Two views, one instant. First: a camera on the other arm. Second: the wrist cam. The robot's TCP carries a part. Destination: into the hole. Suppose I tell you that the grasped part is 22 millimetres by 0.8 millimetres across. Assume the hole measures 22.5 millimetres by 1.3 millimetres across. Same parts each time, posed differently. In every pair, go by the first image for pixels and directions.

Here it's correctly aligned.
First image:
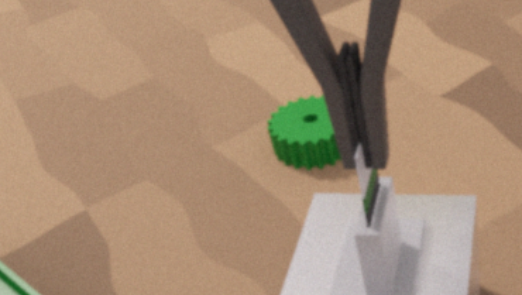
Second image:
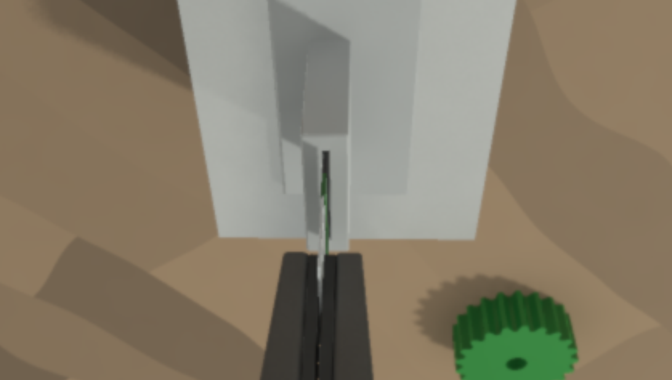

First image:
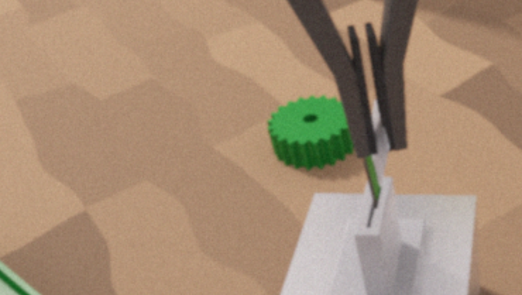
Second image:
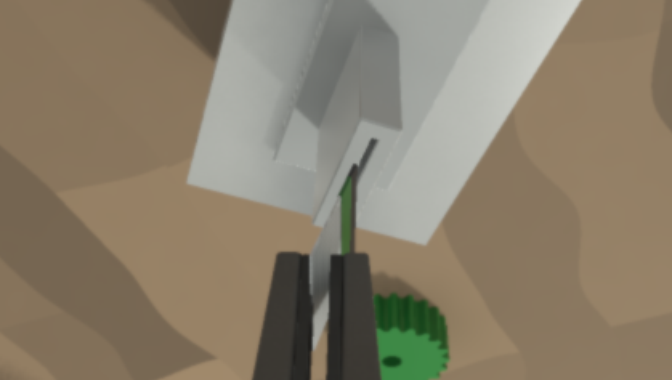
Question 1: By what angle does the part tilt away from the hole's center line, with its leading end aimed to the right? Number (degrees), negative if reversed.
-15
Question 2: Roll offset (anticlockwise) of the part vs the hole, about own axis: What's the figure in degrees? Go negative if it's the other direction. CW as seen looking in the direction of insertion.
19
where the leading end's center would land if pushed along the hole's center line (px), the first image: (373, 204)

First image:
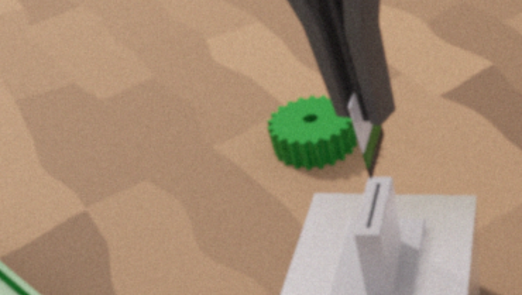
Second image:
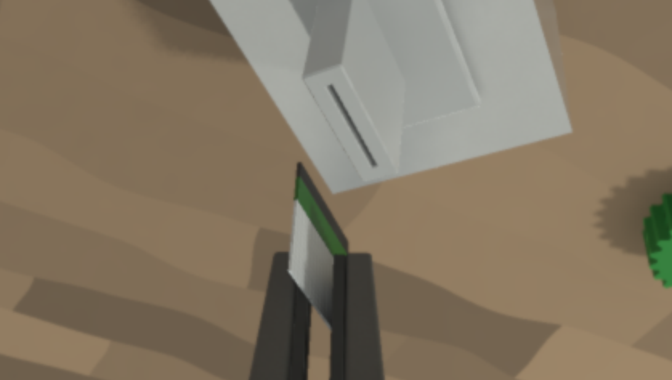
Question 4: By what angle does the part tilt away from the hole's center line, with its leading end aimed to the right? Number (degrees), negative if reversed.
6
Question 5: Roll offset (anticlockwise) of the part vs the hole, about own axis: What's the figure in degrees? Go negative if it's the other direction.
-2
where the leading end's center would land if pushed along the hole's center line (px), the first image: (385, 204)

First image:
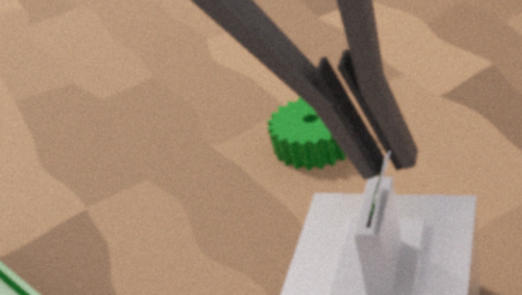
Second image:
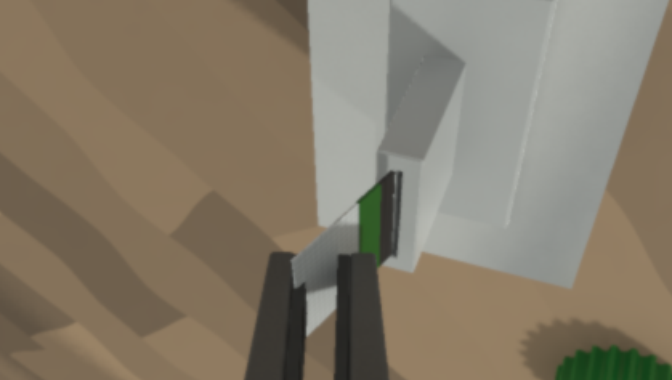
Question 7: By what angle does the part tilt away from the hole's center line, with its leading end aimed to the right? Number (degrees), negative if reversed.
-19
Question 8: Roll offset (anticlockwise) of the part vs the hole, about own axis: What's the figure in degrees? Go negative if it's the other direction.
0
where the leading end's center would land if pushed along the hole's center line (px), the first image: (373, 208)
